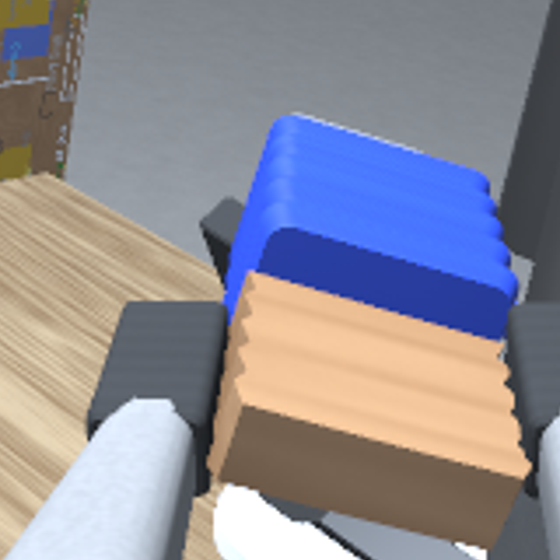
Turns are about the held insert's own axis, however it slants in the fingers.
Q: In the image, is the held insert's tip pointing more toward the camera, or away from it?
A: Away
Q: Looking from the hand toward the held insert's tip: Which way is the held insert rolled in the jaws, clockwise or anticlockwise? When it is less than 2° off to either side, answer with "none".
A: Clockwise
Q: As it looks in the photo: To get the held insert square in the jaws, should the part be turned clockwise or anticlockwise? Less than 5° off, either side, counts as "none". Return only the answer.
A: Anticlockwise
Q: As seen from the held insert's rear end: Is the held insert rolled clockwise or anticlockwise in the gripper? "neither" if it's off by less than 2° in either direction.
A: Clockwise
